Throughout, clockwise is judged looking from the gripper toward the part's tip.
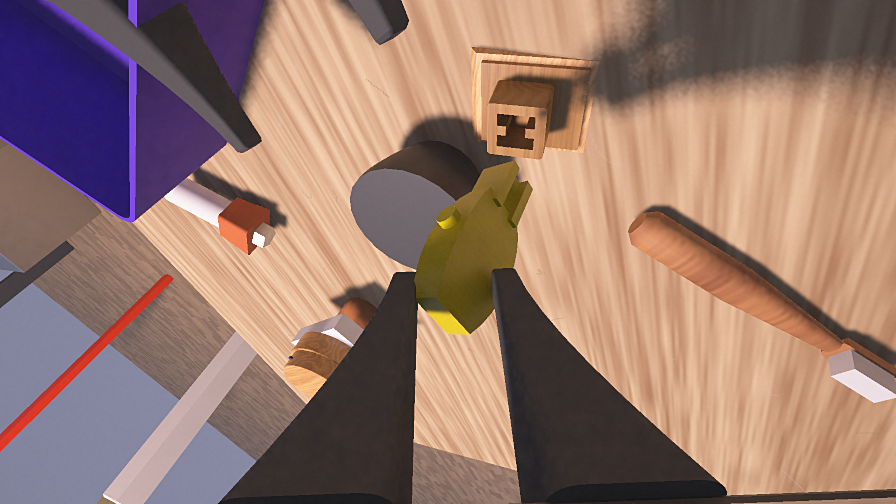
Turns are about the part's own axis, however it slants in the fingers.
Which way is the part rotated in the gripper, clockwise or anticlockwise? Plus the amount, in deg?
anticlockwise, 36 deg
